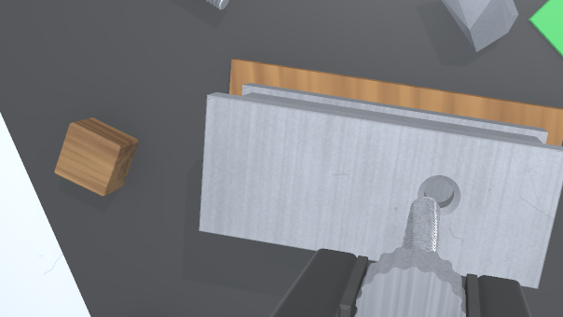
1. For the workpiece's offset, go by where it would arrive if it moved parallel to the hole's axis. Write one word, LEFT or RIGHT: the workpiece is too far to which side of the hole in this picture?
LEFT
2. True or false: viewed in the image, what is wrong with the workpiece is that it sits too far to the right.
False
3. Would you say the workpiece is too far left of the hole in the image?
Yes
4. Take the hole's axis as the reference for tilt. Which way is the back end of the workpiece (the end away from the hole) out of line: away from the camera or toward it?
Away from the camera
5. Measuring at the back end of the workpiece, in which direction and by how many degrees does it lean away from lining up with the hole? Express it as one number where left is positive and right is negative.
+2°
